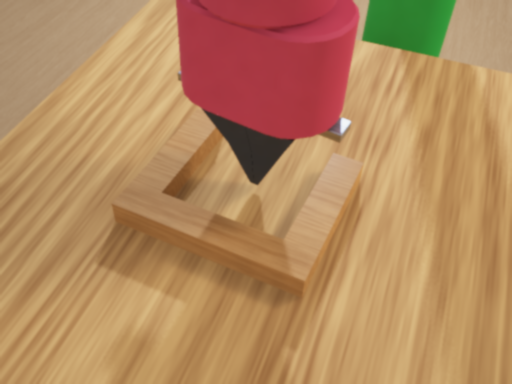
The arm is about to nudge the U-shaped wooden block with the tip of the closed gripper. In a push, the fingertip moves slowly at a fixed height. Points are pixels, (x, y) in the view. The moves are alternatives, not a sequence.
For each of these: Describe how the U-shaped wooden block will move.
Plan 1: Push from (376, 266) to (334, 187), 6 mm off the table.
It slides, and turns counterclockwise by about 15° (seen from above).
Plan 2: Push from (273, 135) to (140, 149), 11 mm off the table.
It slides, and turns counterclockwise by about 30° (seen from above).
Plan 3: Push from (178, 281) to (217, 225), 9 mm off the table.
It slides along with almost no turn.
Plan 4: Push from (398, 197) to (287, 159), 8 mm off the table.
It slides, and turns counterclockwise by about 25° (seen from above).
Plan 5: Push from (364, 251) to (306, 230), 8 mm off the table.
It slides along with almost no turn.
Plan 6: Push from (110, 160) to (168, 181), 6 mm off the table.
It slides along with almost no turn.
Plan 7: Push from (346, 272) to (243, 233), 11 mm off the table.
It slides, and turns clockwise by about 10° (seen from above).
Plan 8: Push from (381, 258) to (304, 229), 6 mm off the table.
It slides along with almost no turn.
